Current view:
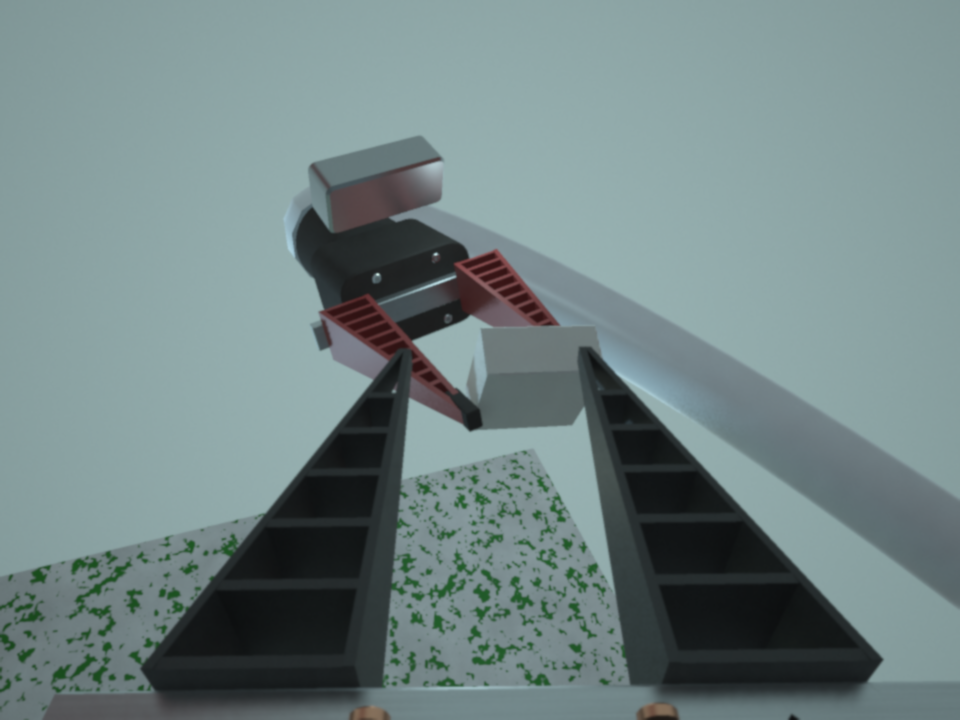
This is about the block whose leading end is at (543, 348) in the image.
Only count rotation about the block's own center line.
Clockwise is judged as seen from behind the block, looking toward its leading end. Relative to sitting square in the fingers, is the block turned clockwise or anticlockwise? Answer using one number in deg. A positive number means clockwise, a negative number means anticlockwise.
-23
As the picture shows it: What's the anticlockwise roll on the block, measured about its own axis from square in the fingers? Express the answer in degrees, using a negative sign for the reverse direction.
-23
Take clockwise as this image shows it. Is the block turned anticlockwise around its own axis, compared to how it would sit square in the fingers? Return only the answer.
no
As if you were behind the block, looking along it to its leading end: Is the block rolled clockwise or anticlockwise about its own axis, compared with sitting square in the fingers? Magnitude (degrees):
23 degrees anticlockwise
